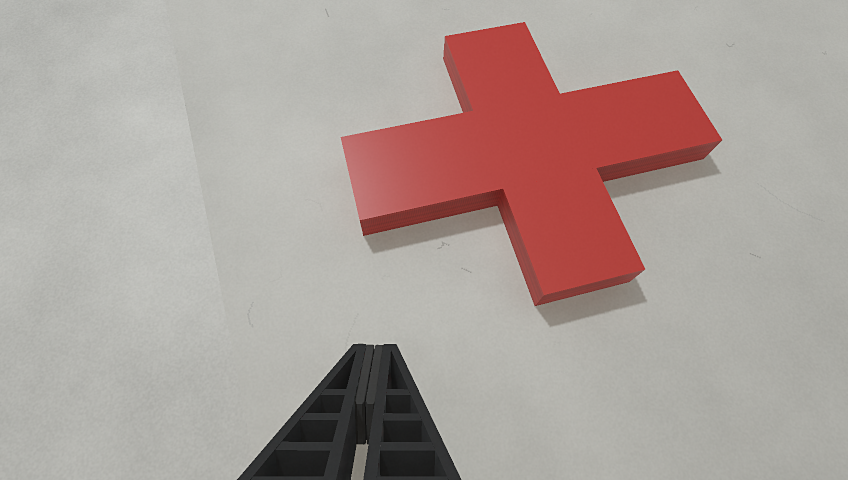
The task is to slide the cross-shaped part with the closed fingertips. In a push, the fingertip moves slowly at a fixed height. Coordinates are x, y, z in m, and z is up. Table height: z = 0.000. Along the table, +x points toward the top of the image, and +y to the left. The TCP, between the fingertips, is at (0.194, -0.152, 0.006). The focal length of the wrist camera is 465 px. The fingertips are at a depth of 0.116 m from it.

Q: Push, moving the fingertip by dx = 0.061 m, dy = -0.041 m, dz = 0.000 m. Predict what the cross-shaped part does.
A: It slides along with almost no turn.

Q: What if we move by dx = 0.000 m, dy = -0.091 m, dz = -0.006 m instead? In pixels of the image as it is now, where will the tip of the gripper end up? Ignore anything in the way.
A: (720, 367)

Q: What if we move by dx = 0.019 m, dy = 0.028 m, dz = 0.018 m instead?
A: (253, 264)

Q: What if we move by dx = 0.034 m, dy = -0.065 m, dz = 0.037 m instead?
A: (675, 168)

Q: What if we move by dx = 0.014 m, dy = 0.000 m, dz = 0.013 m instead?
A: (373, 292)
